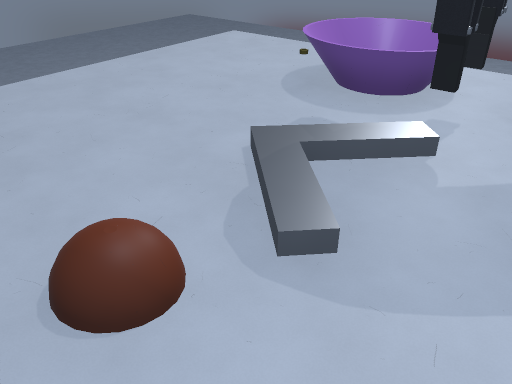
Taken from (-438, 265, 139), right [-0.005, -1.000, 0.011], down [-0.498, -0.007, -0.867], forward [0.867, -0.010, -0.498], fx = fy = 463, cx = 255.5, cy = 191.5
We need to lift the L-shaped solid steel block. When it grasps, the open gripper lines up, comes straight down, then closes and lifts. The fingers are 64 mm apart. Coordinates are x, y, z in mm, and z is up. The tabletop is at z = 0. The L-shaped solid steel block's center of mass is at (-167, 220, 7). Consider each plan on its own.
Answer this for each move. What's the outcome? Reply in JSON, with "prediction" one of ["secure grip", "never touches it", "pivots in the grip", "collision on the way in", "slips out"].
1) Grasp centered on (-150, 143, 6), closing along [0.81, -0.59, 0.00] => {"prediction": "slips out"}
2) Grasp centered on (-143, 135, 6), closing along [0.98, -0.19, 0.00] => {"prediction": "slips out"}
